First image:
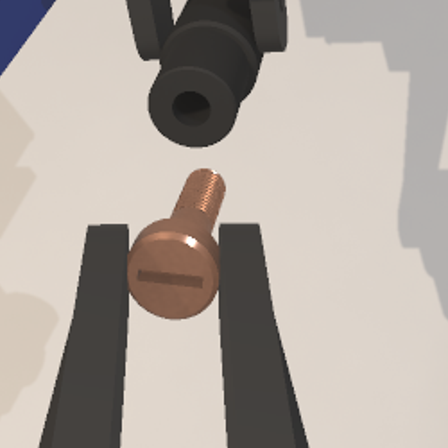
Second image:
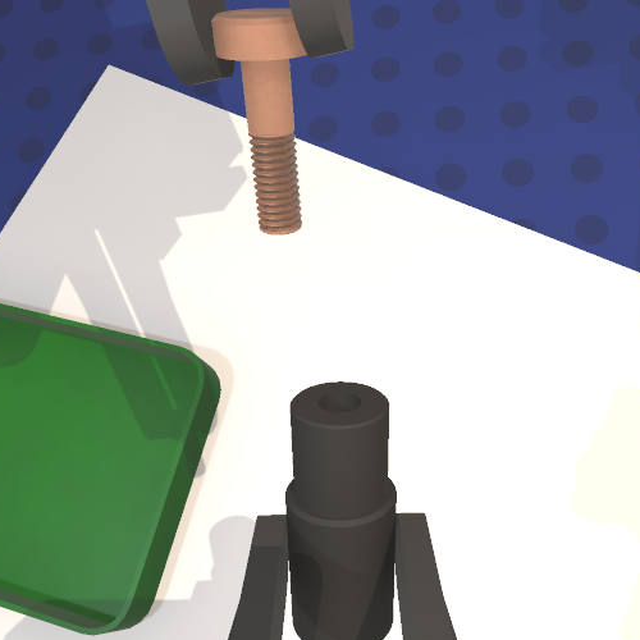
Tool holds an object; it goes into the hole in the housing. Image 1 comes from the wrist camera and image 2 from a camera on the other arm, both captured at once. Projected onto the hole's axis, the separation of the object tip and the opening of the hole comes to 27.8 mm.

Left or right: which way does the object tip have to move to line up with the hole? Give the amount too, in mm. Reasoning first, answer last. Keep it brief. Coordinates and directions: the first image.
Tip at [205, 186], hole at [191, 108]
Gap along the axis ≈ 27.8 mm
Pushed straight in, it lands at [234, 98]
Its miss has a component of 36.8 px right
Scale that way ≈ 5.9 px/mm
Offset = 36.8 / 5.9 = 6.2 mm
So: Left, 6.2 mm
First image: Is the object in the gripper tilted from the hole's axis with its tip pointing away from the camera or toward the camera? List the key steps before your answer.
If it were straight, the object would be seen about 34° from end-on
It's seen about 26° from end-on
Its rear end leans 34 - 26 = 8° toward the camera, so its tip points away from the camera
So: Away
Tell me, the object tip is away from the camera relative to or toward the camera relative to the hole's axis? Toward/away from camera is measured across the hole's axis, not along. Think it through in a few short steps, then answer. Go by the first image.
The first image: tip at [205, 186], hole at [191, 108]
The second image: tip at [280, 227], hole at [339, 402]
Let g be the gap along the axis, d the offset away from the first image's camera, and s the offset to the right in the first image
s ≈ 6.2 mm
In the first image it looks 9.5 mm out along the axis: 0.49 g + 0.87 d - 0.03 s = 9.5
In the second image it looks 24.0 mm out along the axis: 0.89 g + 0.41 d + 0.21 s = 24.0
Solving: g = 27.5 mm, d = -4.4 mm
So: Toward
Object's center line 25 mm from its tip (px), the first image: [171, 274]
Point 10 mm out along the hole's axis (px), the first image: [179, 137]
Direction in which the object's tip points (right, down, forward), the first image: [0.15, -0.23, 0.96]
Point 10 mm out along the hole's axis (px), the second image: [338, 343]
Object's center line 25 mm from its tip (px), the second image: [261, 22]
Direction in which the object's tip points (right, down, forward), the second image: [0.02, 0.83, 0.56]
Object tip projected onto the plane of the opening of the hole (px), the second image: [289, 407]
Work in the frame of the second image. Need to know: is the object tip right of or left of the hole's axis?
Left
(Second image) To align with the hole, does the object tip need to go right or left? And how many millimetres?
Right, 7.7 mm
